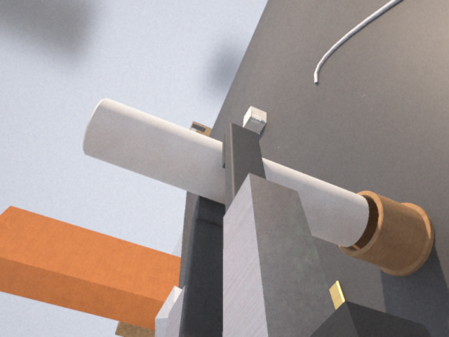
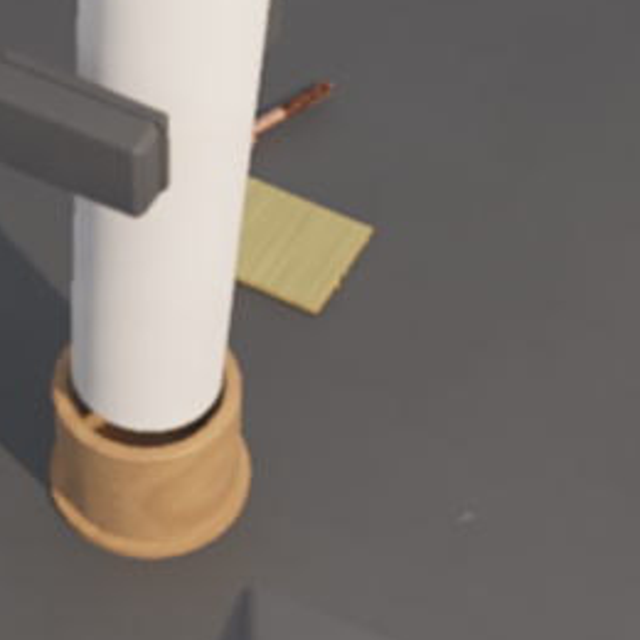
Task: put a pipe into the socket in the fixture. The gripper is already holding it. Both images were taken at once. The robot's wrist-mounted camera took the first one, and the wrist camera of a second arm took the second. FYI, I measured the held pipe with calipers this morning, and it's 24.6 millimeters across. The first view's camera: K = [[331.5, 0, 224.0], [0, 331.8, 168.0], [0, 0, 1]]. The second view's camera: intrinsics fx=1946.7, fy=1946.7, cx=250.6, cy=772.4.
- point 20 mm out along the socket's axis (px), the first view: (320, 208)
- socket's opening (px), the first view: (357, 222)
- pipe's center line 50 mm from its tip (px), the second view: (163, 141)
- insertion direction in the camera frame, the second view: [-0.02, 0.46, 0.89]
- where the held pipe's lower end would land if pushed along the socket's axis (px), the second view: (147, 382)
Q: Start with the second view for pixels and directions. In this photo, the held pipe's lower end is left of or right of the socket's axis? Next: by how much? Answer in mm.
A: 0 mm
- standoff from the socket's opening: 3 mm
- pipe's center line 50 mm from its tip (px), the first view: (251, 183)
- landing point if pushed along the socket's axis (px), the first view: (356, 222)
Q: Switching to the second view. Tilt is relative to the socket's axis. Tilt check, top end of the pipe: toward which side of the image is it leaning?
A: Right
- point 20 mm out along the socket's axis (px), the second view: (143, 301)
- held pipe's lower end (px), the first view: (351, 220)
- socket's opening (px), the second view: (146, 383)
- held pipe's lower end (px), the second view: (146, 370)
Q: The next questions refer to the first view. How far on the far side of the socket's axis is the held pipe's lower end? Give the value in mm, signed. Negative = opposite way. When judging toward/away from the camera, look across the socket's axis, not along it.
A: 0
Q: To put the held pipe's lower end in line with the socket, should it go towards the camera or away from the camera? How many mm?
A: 0 mm
